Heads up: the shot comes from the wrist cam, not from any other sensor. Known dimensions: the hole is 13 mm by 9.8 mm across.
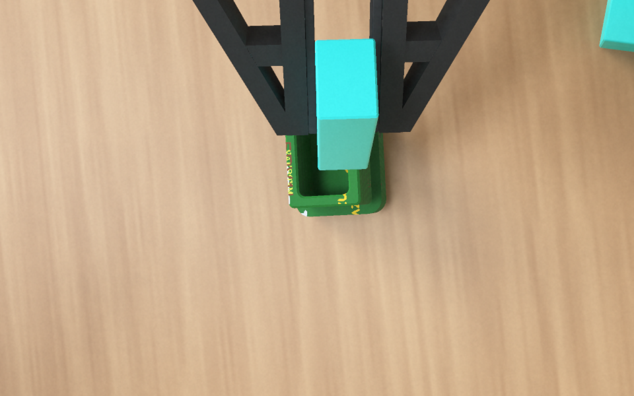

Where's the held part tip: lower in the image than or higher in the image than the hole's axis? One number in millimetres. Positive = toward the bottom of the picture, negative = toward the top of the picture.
-3.4
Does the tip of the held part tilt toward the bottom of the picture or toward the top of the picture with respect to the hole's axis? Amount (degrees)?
down, 13°
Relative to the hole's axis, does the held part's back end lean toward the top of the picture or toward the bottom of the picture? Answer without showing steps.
up
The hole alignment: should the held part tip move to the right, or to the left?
left
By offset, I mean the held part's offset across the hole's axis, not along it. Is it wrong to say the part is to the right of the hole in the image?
No
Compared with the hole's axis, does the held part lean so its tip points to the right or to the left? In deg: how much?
left, 13°
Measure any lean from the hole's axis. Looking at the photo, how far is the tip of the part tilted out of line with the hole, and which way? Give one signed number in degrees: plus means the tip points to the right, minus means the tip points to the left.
-13°
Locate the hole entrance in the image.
(321, 161)
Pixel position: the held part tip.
(341, 137)
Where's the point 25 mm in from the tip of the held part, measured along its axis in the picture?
(346, 83)
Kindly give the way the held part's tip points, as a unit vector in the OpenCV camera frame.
[0.01, 0.22, 0.98]
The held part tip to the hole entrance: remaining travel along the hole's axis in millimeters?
Hard to tell from nearly end-on: roughly 12 to 29 mm. A side view would help.
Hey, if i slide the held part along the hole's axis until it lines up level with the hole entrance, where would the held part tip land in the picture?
(361, 143)
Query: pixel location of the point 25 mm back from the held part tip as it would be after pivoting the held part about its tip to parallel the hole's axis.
(304, 125)
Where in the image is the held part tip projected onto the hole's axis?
(297, 157)
